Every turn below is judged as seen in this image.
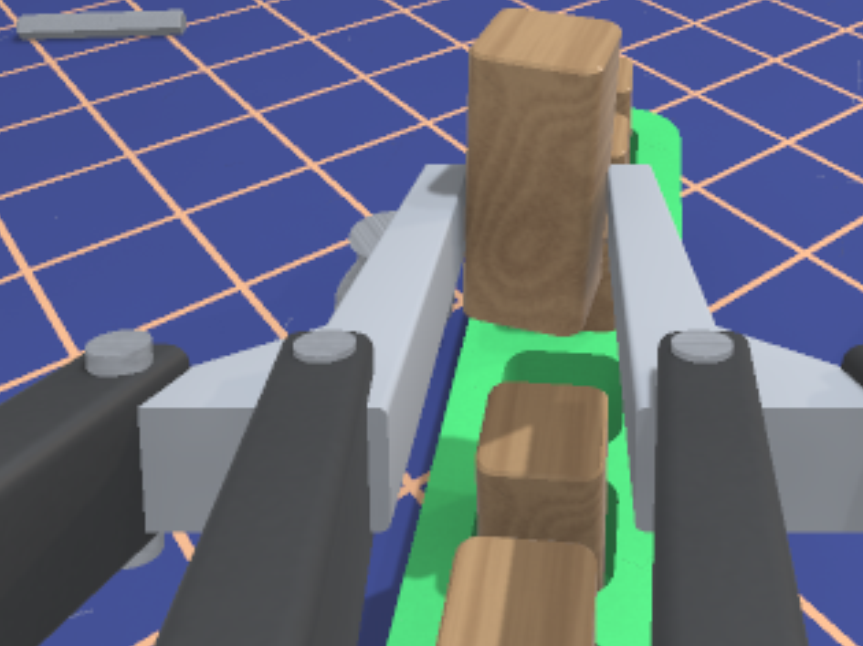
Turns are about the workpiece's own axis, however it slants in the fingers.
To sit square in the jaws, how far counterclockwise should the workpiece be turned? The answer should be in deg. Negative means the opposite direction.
13
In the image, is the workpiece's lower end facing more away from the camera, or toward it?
Away
